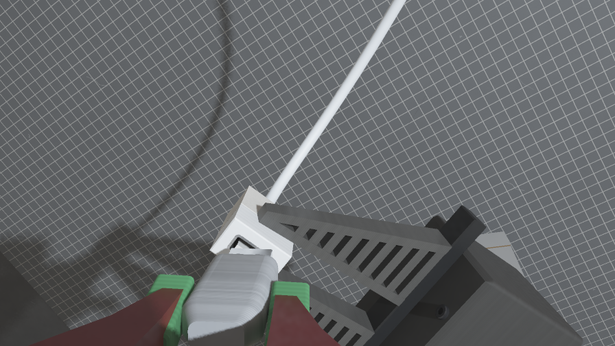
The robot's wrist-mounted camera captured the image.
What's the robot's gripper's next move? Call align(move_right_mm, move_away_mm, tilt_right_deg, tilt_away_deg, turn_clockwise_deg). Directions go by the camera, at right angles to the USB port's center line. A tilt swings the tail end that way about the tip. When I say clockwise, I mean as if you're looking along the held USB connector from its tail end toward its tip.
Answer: align(-0.6, 2.0, 3, 3, 36)

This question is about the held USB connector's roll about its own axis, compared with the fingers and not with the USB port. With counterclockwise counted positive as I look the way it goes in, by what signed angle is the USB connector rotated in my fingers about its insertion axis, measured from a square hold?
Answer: 3°

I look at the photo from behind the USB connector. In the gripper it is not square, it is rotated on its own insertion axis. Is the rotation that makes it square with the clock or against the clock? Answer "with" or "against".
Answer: with

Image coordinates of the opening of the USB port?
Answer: [250, 254]

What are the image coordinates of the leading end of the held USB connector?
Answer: [252, 255]

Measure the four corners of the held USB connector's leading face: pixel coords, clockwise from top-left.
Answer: [231, 247], [272, 249], [272, 263], [231, 262]

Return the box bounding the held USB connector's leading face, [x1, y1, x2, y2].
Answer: [231, 247, 272, 263]

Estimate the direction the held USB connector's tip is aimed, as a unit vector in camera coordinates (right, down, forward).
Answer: [0.05, -0.20, 0.98]

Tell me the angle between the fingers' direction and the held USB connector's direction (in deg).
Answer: 7°

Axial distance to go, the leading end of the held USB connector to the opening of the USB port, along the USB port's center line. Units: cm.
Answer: 0.51 cm

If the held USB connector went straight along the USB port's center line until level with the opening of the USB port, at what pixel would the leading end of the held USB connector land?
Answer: [254, 248]

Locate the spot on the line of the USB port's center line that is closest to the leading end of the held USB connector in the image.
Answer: [248, 261]
